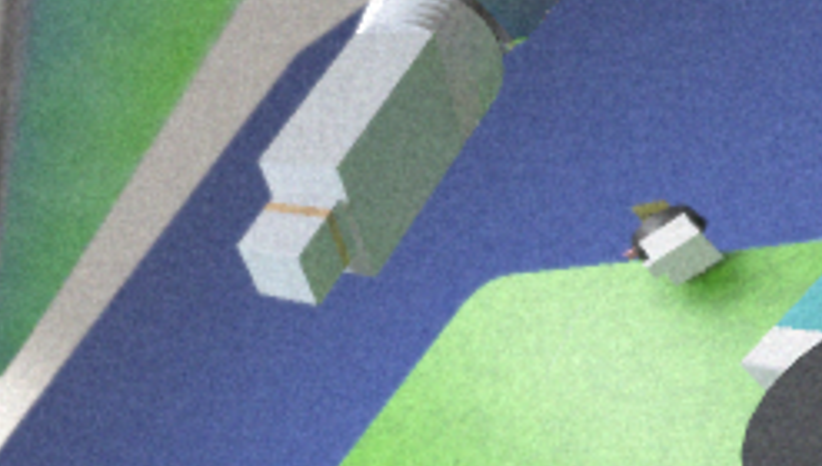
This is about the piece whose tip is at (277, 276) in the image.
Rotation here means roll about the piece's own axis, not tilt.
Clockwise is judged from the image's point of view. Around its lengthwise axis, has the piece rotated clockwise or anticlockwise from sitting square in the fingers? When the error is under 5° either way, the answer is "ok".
clockwise

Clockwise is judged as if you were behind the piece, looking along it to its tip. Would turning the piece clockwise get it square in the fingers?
yes

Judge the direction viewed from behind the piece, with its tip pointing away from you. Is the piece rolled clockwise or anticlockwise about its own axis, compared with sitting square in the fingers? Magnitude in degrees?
anticlockwise, 29.9°
